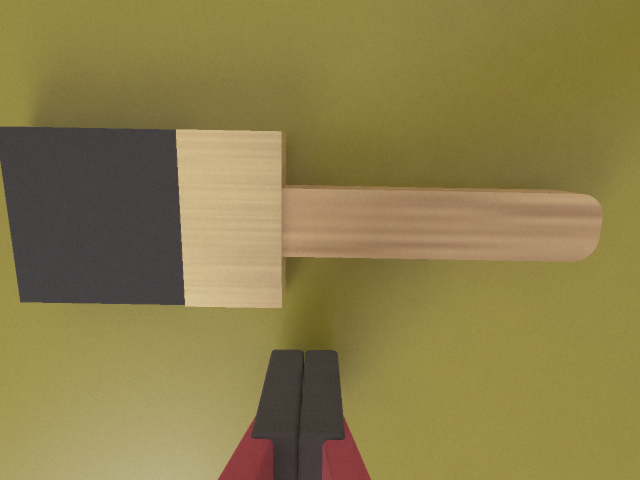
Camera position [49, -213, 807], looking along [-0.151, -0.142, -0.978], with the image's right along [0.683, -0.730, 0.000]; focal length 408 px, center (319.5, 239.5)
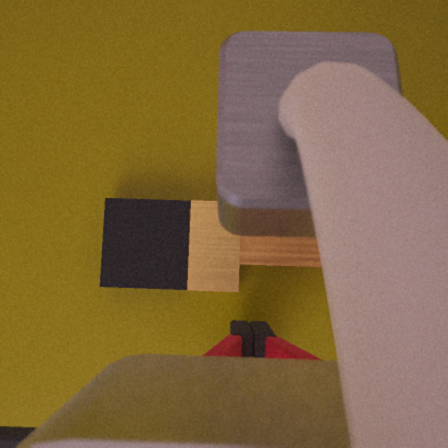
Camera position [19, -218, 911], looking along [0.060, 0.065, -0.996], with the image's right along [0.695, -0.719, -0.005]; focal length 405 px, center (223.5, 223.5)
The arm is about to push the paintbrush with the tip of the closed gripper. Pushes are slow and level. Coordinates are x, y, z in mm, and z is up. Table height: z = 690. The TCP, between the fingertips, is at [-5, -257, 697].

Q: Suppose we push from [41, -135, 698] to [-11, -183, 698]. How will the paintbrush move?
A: It slides, and turns counterclockwise by about 25° (seen from above).
